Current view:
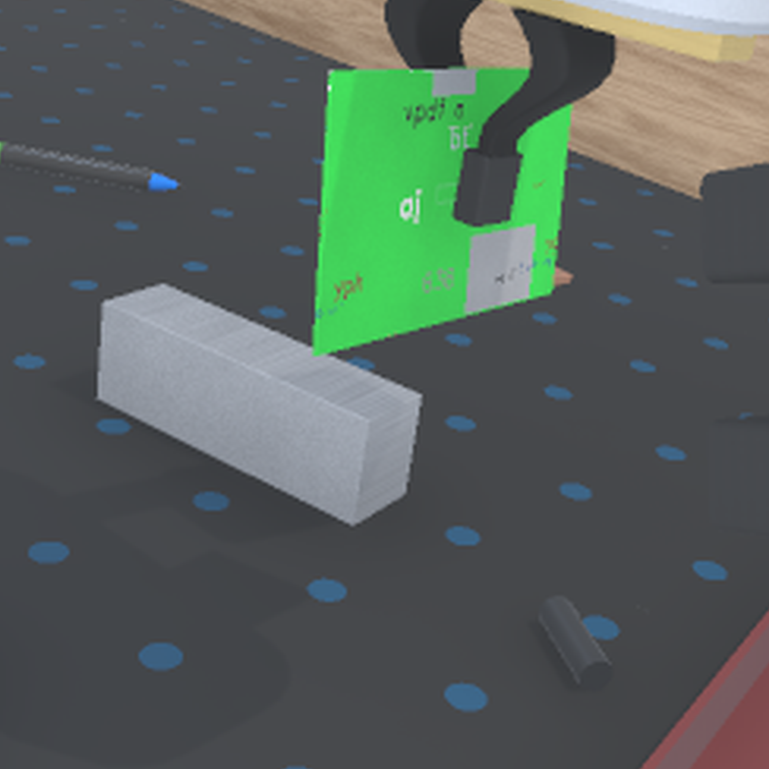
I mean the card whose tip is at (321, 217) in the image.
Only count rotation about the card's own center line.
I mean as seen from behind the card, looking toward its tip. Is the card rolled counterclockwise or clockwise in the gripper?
Clockwise
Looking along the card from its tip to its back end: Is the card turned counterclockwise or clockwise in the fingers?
Counterclockwise
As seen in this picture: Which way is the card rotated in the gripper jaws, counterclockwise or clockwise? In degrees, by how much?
Counterclockwise, 7.9°
